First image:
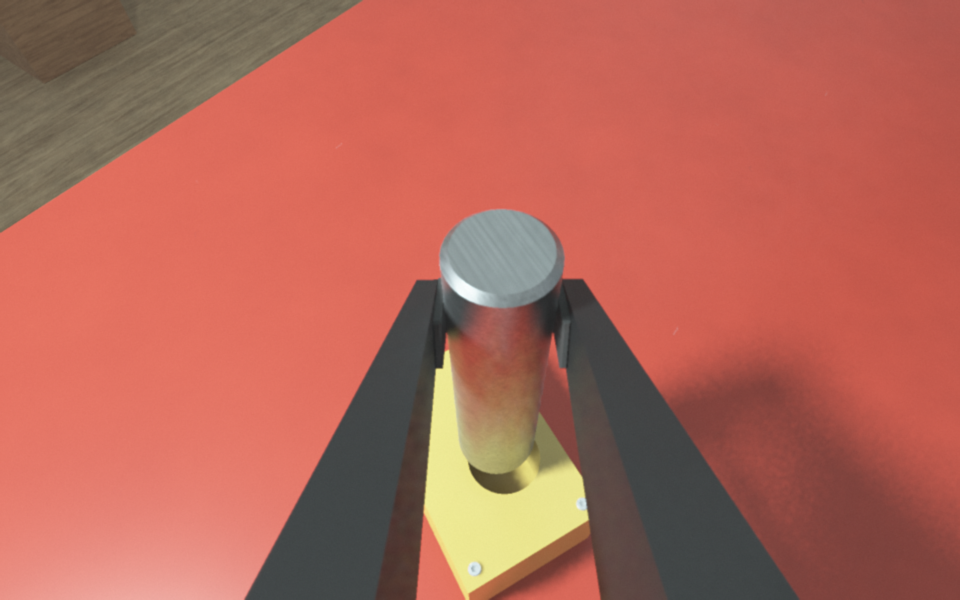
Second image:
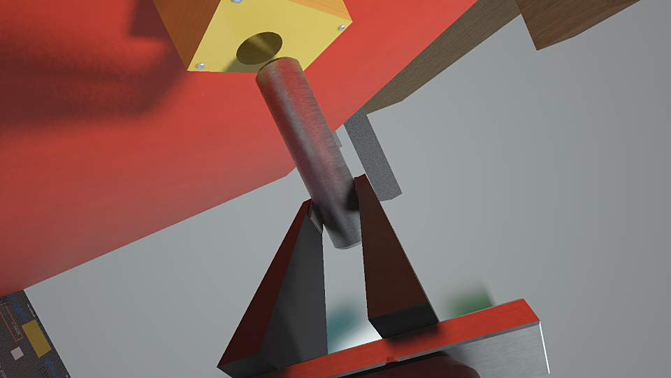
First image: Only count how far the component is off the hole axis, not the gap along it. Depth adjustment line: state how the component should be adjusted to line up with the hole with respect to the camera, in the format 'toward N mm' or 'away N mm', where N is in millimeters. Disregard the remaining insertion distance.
toward 2.4 mm
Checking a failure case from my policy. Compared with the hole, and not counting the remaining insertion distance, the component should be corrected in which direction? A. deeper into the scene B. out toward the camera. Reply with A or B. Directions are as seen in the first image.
B
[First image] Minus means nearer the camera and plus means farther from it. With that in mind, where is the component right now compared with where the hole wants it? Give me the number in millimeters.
+2.4 mm
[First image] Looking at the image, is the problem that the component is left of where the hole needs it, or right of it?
It's left of it.
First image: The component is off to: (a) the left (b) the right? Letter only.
a
